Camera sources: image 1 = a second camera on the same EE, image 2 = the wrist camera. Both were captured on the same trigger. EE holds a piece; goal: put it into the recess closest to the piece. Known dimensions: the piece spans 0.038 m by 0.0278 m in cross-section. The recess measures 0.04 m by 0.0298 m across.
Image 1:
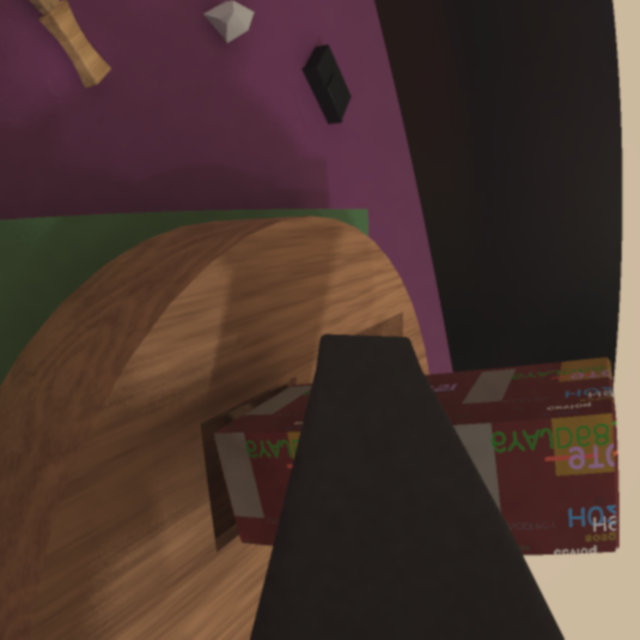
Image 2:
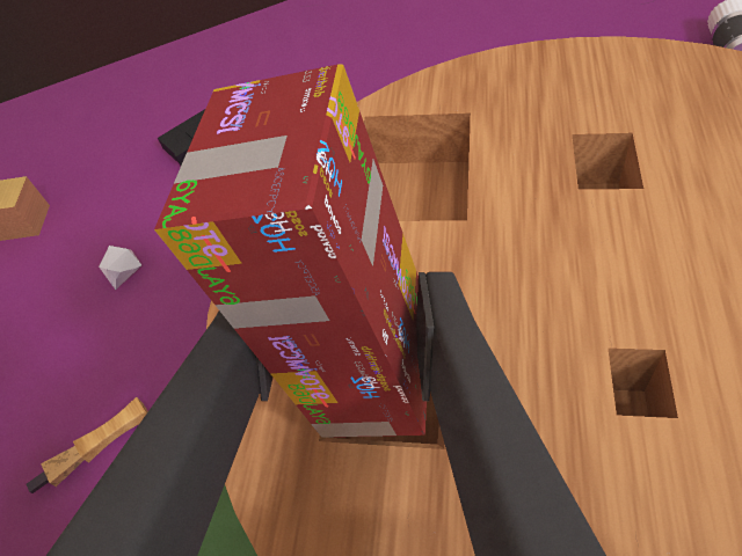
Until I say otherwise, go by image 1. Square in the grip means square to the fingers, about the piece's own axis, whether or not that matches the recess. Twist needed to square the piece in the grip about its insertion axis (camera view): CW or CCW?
CCW
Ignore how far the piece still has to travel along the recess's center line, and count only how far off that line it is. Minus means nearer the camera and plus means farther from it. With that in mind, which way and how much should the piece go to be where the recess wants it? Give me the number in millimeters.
+3.4 mm
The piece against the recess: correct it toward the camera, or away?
away
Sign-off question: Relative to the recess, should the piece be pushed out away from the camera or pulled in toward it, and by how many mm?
Out away from the camera, 3.4 mm
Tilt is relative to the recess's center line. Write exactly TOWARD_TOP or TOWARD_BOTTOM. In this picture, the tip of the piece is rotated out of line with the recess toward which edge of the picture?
TOWARD_BOTTOM
